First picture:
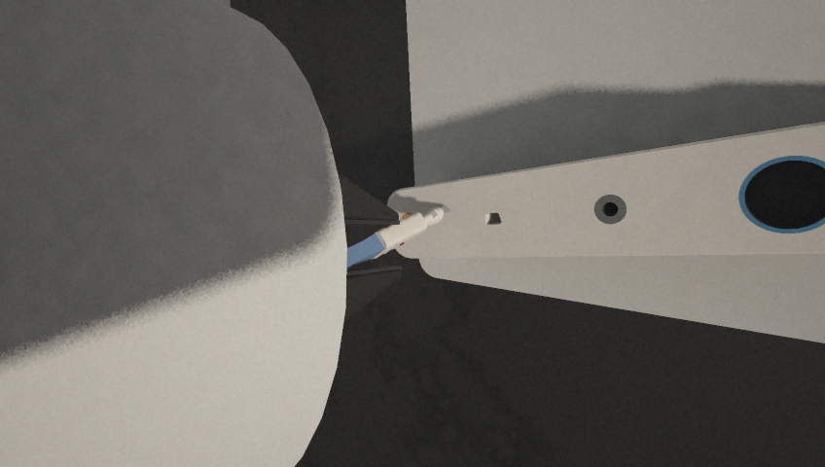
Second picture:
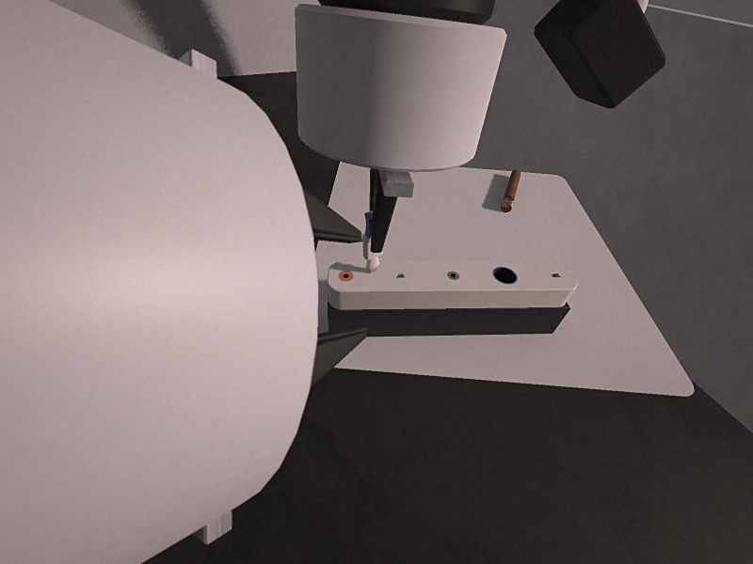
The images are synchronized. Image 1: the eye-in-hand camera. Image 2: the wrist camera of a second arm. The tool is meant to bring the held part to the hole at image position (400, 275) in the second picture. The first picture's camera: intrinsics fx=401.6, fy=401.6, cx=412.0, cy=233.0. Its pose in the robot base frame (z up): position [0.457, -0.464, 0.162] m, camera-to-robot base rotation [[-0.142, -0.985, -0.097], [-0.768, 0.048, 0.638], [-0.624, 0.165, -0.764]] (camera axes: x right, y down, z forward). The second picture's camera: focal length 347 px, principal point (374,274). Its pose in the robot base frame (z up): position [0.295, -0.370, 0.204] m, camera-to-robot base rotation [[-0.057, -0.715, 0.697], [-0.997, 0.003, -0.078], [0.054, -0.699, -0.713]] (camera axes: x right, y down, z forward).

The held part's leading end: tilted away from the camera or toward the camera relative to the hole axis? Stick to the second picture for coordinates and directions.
Away
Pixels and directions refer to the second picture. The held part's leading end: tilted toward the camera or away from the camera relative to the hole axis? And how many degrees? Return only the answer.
Away, 10°
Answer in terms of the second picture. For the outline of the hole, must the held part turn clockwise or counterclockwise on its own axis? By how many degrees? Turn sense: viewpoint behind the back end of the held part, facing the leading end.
Clockwise, 24°
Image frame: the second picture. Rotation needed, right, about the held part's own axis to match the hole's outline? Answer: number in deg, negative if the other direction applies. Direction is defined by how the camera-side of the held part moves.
-24
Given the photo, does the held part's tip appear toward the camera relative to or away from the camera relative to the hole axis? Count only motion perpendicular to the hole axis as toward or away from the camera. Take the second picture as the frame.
Away
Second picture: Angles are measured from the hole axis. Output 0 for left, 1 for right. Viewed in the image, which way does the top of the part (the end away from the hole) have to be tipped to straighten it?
1
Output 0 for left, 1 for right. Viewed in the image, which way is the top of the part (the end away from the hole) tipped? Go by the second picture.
0
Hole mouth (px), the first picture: (492,218)
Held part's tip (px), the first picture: (444,210)
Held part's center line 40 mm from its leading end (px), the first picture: (358,253)
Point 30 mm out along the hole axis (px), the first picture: (437,234)
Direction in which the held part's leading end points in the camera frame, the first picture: [0.64, -0.33, 0.70]
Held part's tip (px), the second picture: (372,270)
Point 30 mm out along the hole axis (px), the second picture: (405,239)
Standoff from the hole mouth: 1 mm
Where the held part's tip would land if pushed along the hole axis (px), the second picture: (372,271)
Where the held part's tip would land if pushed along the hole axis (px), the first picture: (446,210)
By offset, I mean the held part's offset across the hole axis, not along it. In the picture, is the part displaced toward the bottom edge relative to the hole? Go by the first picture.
No
